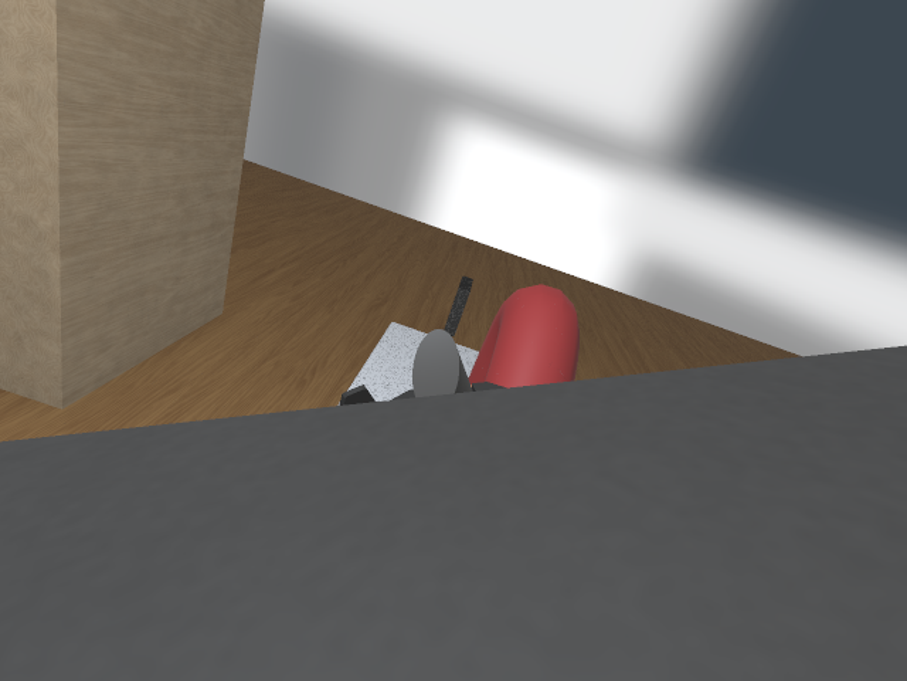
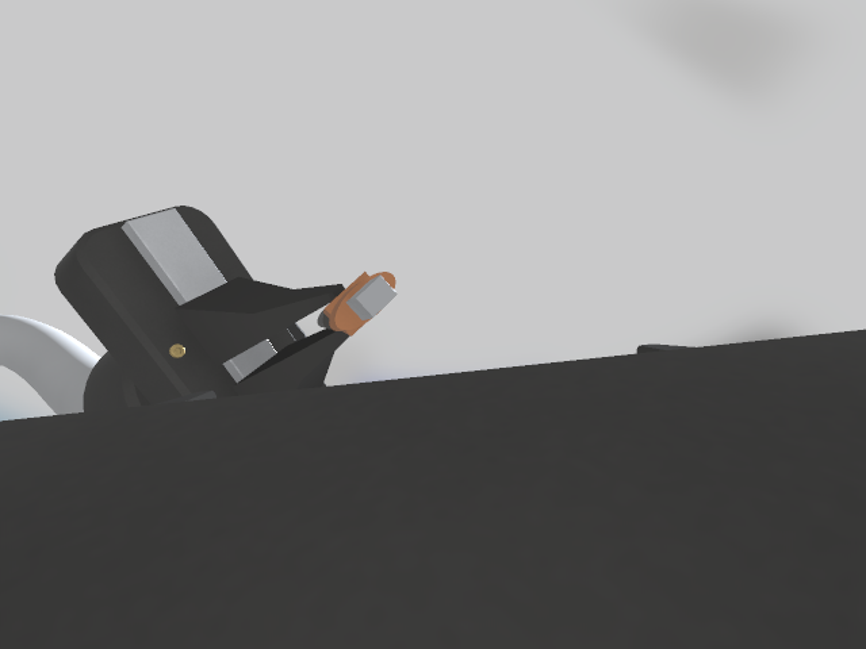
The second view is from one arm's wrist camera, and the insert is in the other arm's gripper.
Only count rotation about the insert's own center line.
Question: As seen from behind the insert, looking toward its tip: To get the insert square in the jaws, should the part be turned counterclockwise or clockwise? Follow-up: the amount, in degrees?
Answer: 10° counterclockwise

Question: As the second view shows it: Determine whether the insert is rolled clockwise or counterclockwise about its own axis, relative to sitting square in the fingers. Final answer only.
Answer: counterclockwise

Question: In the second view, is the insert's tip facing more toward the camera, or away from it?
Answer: toward

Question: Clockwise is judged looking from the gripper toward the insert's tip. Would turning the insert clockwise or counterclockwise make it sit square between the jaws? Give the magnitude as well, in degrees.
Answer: 10° counterclockwise
